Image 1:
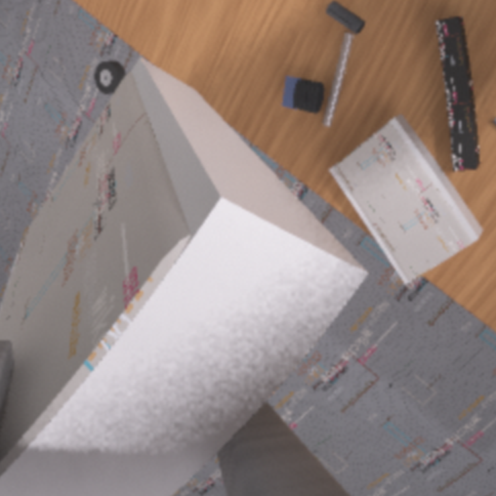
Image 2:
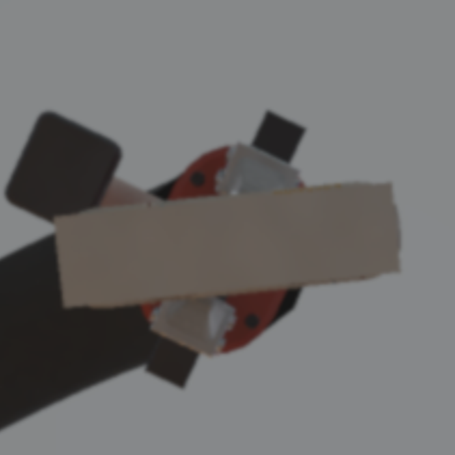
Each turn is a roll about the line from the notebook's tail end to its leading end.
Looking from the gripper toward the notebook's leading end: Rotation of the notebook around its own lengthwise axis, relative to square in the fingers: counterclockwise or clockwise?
clockwise

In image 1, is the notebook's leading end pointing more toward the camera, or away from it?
away

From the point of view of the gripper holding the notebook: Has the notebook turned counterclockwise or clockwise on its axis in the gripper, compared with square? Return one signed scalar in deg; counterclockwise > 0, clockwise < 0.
-31.5
